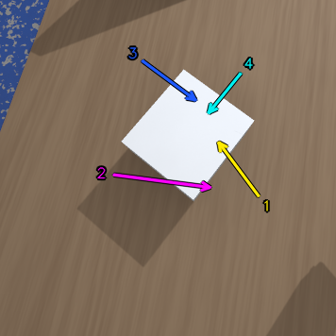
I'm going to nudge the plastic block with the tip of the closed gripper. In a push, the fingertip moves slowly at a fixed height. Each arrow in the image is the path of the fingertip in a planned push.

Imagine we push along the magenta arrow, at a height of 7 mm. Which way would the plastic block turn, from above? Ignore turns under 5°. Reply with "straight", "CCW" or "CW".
CCW
